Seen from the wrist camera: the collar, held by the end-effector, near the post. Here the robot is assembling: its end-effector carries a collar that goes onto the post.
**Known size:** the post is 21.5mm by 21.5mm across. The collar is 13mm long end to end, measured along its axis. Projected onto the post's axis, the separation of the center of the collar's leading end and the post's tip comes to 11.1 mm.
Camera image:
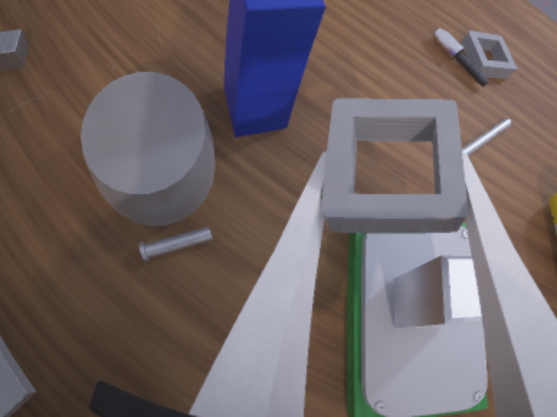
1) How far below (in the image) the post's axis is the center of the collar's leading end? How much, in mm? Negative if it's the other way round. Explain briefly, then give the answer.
Leading end at (394, 175), post at (477, 287)
Gap along the axis ≈ 11.1 mm
Pushed straight on, it lands at (383, 189)
Its miss has a component of 89.8 px toward the top of the picture
Scale that way ≈ 3.13 px/mm
Offset = 89.8 / 3.13 = 28.7 mm
Answer: -28.7
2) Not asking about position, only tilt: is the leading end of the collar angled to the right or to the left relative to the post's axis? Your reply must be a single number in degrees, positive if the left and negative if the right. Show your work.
Leading end at (394, 175)
10 mm back along its center line: (394, 158)
If it were straight, that would be at (406, 160)
The difference has a component of 11.4 px to the left
At about 3.75 px/mm, that's 11.4 / 3.75 = 3.0 mm
Its tail end leans asin(3.0 / 10) = 17° that way, so its leading end points to the right
Answer: -17
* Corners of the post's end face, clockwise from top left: (448, 259), (499, 259), (505, 313), (452, 317)
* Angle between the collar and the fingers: 66°
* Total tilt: 18°
